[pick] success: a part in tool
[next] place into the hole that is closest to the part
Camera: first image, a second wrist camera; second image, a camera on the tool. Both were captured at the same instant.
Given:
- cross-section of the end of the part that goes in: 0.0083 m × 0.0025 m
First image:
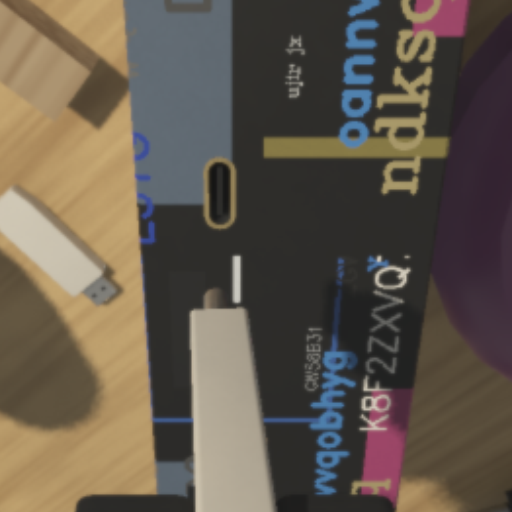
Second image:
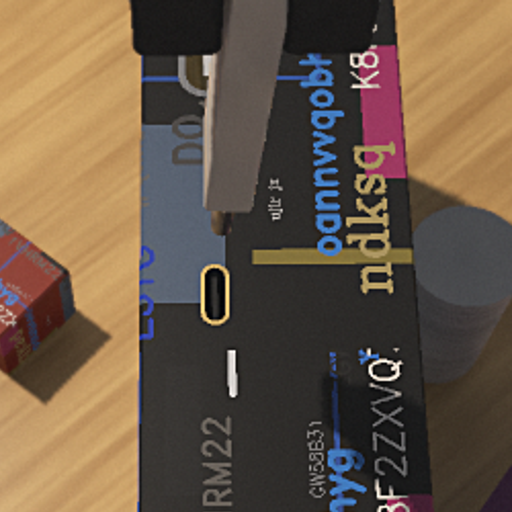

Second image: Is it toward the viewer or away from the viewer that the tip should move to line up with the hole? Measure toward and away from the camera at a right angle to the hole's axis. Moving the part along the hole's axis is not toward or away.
Away
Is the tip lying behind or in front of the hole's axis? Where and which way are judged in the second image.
In front
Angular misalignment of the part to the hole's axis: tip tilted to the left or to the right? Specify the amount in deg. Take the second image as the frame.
Left, 4 deg
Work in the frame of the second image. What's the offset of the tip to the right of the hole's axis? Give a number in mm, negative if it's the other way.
0.2
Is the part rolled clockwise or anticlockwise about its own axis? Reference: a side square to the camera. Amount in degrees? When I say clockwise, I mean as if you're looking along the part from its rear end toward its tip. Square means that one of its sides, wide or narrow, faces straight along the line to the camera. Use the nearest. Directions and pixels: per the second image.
Anticlockwise, 8 deg
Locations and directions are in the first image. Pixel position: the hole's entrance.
(219, 193)
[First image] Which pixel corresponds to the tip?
(216, 321)
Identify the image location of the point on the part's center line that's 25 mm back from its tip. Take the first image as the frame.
(229, 490)
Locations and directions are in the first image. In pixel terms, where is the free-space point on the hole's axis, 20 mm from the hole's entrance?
(216, 267)
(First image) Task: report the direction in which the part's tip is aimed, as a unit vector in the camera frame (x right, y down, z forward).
[-0.06, -0.53, 0.85]
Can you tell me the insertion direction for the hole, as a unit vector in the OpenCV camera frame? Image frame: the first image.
[0.00, -0.53, 0.85]
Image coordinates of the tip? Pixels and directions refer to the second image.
(221, 207)
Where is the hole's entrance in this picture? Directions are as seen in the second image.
(215, 294)
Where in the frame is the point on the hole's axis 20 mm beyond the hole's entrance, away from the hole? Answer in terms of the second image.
(219, 204)
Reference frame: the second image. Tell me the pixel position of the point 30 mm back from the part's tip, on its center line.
(250, 11)
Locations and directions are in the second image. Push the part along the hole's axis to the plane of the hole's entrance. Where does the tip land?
(215, 318)
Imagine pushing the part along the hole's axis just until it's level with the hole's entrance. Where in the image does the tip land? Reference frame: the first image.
(219, 222)
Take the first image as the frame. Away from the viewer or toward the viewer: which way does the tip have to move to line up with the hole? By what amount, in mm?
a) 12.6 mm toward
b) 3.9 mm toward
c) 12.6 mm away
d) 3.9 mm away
b
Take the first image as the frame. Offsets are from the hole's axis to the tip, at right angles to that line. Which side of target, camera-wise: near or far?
Far.
